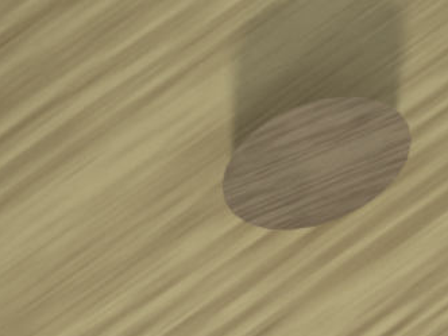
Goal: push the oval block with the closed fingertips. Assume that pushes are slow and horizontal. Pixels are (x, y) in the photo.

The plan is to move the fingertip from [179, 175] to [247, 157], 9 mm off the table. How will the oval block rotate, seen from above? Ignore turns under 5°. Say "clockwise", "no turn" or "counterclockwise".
no turn
